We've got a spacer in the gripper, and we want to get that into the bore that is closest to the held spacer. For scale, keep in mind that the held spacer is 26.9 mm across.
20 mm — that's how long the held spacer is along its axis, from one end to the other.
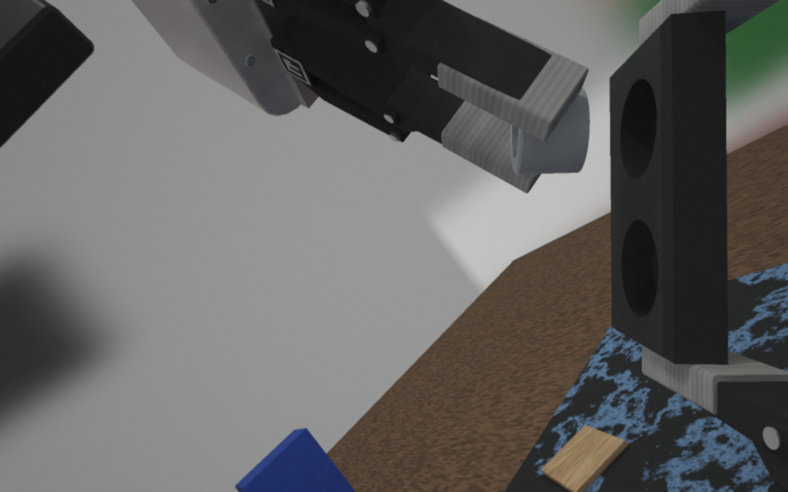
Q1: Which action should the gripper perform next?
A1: It's lined up and straight, so slide it straight in.

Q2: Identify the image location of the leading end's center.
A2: (578, 130)

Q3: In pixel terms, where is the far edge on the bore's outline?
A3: (620, 130)

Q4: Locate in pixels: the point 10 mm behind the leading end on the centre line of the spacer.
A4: (546, 132)

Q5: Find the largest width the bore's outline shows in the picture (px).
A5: 101

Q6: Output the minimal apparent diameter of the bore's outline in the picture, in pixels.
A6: 36

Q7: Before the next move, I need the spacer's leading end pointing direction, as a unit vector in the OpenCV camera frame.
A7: [0.99, -0.01, -0.12]

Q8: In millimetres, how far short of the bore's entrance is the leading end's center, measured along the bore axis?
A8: 18.1 mm

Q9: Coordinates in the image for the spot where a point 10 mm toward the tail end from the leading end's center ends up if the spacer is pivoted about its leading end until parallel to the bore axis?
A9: (546, 132)

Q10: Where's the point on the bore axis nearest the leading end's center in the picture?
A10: (577, 132)

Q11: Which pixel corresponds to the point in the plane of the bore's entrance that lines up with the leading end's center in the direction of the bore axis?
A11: (637, 128)
